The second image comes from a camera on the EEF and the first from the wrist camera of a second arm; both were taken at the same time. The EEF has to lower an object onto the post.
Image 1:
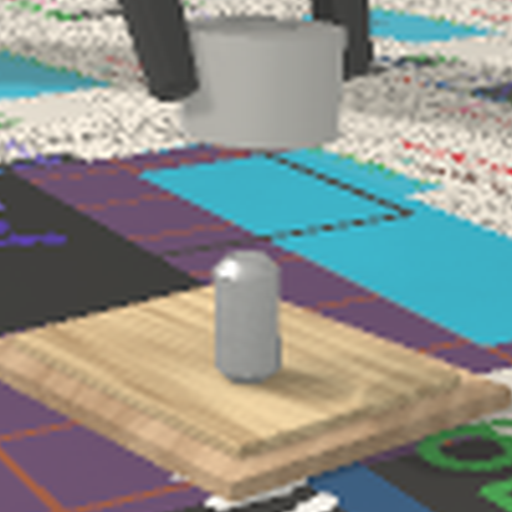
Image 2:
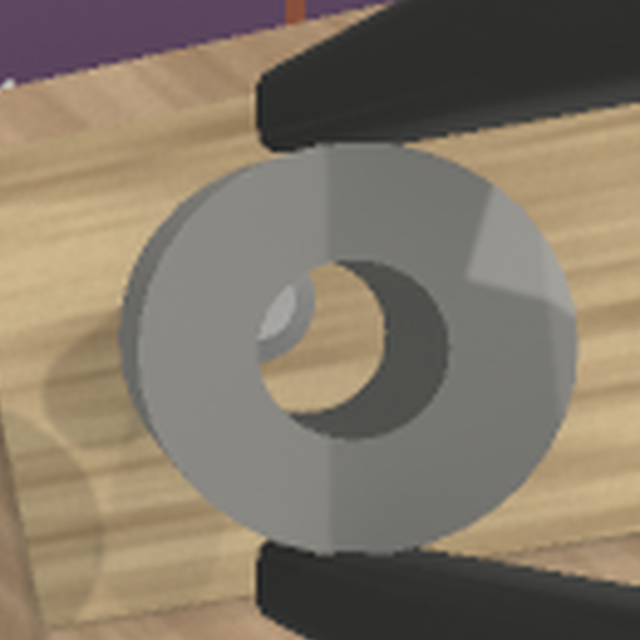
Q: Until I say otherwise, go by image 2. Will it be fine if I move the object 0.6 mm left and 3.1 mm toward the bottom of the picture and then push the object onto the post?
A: No. That move goes the wrong way. Swing the object's back end 3.6° toward the top of the picture, pivoting on its leading end. Move the object 0.6 mm left and 3.1 mm toward the top of the picture. Then slide it straight on.
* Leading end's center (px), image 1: (259, 134)
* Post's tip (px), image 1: (246, 257)
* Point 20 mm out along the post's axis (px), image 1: (243, 139)
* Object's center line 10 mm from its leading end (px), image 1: (262, 73)
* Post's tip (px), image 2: (251, 300)
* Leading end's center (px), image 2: (302, 335)
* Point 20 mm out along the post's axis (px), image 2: (293, 292)
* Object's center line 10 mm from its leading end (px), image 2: (329, 343)
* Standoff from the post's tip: 20.4 mm
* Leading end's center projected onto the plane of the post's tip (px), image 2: (258, 337)
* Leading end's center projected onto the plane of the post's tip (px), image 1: (261, 253)
